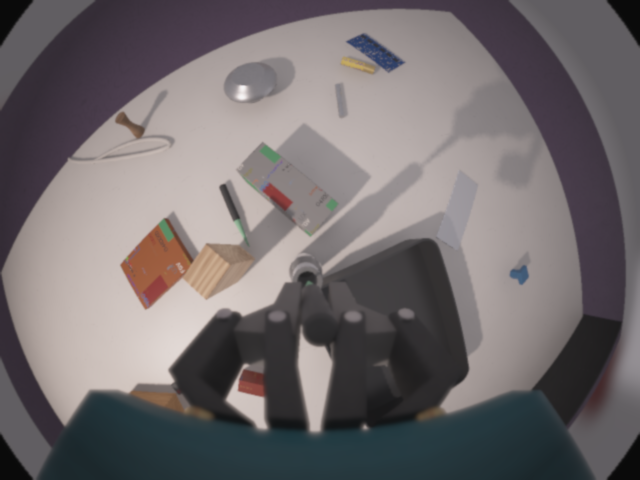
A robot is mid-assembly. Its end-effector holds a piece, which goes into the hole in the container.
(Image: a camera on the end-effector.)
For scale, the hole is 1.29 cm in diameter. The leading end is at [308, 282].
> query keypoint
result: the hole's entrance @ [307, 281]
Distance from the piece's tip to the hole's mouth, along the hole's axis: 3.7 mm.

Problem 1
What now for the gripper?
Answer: It's lined up and straight, so slide it straight in.
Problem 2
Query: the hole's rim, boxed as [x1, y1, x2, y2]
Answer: [296, 271, 318, 292]
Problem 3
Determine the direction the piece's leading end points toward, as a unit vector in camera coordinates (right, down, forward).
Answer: [-0.08, 0.03, 1.00]
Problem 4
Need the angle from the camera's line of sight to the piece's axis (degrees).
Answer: 9.0°
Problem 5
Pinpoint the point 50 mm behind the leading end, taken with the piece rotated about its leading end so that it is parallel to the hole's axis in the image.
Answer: [313, 302]
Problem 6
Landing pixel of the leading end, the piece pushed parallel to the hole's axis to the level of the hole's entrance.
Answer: [308, 281]
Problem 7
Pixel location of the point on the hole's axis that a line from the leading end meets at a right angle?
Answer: [307, 282]
